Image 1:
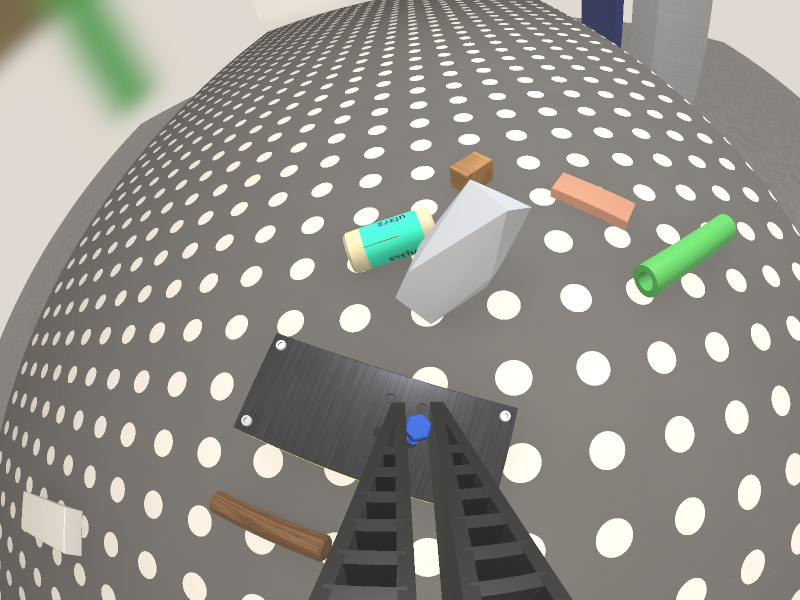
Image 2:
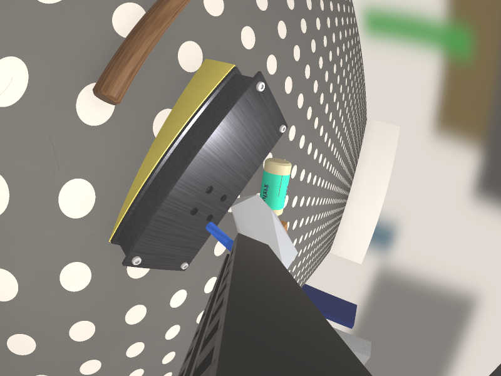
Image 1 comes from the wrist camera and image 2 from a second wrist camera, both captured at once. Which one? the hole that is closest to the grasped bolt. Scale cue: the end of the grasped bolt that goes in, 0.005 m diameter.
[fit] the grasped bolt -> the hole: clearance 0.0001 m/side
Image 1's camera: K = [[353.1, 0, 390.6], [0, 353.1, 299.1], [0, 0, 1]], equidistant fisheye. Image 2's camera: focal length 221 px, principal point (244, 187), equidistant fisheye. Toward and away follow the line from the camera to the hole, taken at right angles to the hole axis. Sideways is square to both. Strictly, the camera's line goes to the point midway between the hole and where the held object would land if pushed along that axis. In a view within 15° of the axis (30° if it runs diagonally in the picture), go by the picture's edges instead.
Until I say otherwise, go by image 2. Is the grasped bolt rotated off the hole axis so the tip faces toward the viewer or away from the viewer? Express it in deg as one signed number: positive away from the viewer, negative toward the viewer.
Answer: 0
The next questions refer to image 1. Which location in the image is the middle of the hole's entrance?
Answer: (411, 442)
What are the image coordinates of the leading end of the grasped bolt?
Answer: (412, 438)
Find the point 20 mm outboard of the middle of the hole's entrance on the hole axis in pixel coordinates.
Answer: (413, 436)
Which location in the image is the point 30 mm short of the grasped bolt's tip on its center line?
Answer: (418, 427)
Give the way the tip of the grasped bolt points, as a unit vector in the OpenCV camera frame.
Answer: [0.00, 0.49, 0.87]
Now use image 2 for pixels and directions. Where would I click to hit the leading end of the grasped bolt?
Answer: (209, 225)
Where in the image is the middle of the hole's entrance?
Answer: (194, 211)
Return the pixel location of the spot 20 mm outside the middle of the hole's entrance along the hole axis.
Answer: (217, 233)
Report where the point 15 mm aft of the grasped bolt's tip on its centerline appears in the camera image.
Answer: (228, 243)
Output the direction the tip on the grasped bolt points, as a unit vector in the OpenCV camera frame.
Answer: [-0.70, -0.48, 0.53]
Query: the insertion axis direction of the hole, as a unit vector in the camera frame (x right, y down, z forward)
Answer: [-0.70, -0.48, 0.53]
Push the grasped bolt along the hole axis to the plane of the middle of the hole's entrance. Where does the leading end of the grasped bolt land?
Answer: (194, 211)
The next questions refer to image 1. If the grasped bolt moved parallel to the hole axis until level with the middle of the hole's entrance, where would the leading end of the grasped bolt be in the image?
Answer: (410, 442)
